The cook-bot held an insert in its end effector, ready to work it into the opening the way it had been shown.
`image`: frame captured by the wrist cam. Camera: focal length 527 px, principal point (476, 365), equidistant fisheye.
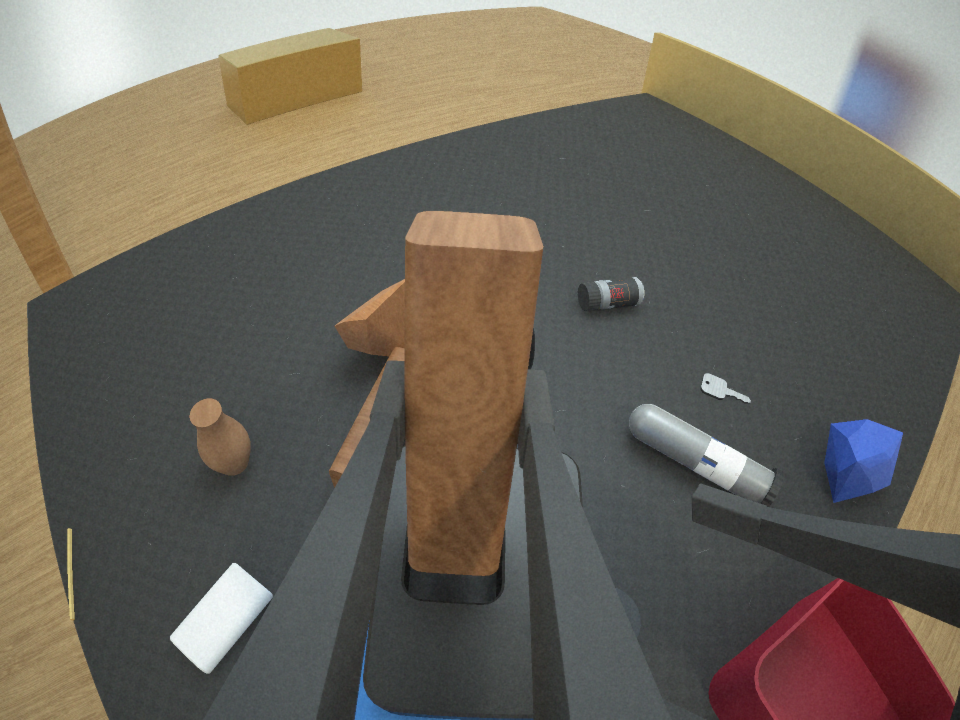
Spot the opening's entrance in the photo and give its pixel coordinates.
(454, 555)

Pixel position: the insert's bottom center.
(455, 539)

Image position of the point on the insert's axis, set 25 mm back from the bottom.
(458, 491)

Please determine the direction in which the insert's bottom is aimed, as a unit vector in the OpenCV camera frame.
[-0.07, 0.86, 0.51]

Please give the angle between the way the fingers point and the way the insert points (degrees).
90°

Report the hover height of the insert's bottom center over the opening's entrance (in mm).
8.4 mm

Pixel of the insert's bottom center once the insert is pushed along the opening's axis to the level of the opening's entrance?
(454, 547)

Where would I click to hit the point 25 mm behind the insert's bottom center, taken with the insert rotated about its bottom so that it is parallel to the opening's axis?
(456, 511)

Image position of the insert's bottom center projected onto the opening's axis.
(454, 547)

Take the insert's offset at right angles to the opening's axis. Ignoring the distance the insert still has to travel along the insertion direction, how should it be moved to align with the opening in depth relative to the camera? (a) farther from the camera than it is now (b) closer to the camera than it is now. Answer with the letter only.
b

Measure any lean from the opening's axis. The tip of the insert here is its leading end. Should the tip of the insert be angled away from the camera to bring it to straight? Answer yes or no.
yes

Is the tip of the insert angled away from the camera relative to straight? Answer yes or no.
no
